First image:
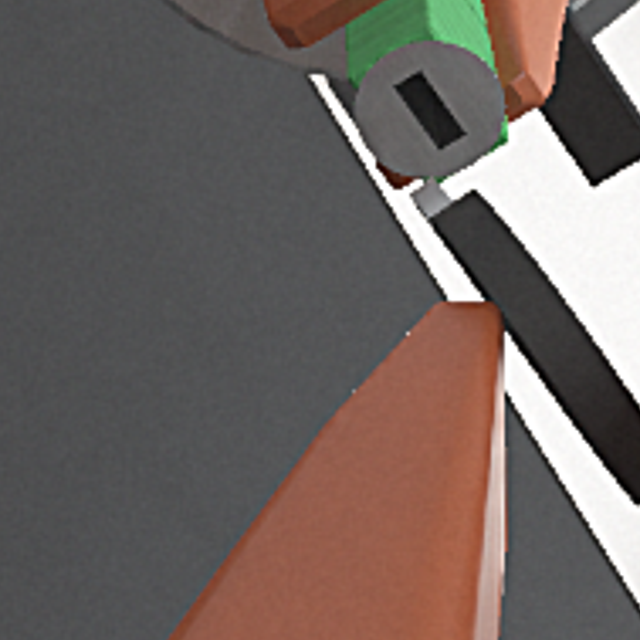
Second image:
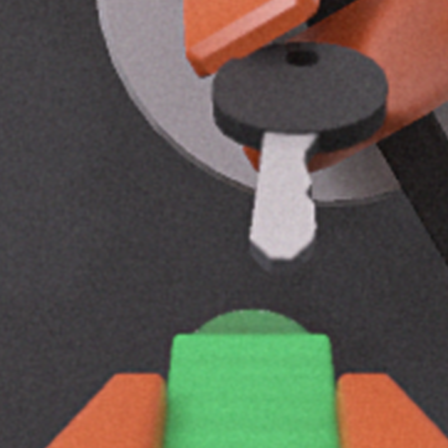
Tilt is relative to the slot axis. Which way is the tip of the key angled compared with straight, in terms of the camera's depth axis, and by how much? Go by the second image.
Away from the camera, 14°
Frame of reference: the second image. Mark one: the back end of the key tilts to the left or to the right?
right
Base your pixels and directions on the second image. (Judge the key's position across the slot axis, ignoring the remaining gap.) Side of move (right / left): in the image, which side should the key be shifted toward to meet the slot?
Left
